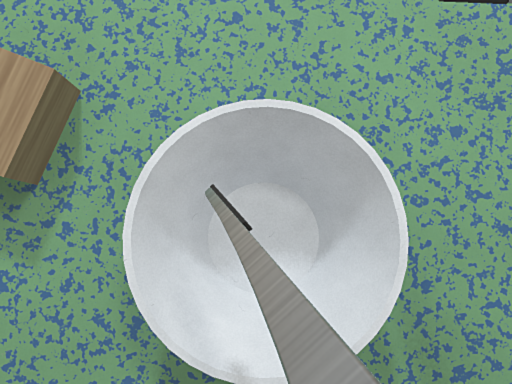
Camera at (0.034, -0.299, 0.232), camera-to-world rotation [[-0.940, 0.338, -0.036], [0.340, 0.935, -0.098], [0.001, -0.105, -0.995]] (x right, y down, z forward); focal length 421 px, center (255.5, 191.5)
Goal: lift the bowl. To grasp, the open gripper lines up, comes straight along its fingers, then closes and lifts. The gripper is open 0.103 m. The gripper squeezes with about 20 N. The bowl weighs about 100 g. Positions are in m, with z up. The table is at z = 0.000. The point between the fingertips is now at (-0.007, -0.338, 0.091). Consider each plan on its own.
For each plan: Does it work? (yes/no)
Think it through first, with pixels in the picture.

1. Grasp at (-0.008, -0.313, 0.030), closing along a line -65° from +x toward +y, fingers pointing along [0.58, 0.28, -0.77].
Open fingertips: (251, 106) and (405, 255)
Their height above the table: 0.030 m
Way in: clear.
The fingers overlap it by 0.029 m from their tips.
They meet a corner or a slope.
That's too steep for friction to hold.
Answer: no

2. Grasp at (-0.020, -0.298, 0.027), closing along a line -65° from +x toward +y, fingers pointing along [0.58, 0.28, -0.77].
Open fingertips: (285, 127) and (439, 275)
Their height above the table: 0.027 m
Way in: clear.
The fingers overlap it by 0.015 m from their tips.
They only catch its edge, so the first finger pushes it aside.
Answer: no
